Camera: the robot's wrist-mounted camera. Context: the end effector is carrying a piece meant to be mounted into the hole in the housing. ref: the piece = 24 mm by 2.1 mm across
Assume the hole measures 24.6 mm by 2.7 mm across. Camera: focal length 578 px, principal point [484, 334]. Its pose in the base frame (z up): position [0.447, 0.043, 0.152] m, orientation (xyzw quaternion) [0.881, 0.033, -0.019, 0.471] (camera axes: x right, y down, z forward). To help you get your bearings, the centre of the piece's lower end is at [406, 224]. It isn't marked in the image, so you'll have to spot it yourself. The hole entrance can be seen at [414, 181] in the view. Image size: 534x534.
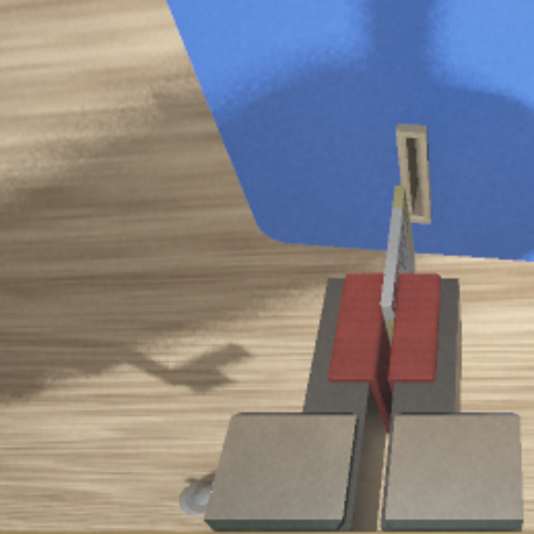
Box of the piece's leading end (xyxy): [395, 185, 416, 259]
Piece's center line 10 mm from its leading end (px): [403, 257]
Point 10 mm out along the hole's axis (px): [409, 210]
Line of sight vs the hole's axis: 43°
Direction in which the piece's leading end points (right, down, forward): [0.00, -0.83, 0.55]
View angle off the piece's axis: 46°
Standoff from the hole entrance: 14.6 mm
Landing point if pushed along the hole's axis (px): [414, 181]
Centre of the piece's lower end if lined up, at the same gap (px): [406, 224]
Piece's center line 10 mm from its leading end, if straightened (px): [400, 257]
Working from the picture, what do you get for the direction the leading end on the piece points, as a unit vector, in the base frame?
[-0.06, 0.00, -1.00]
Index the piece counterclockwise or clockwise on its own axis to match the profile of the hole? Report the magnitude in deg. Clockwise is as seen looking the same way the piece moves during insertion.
2° clockwise
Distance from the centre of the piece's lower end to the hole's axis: 0.1 mm
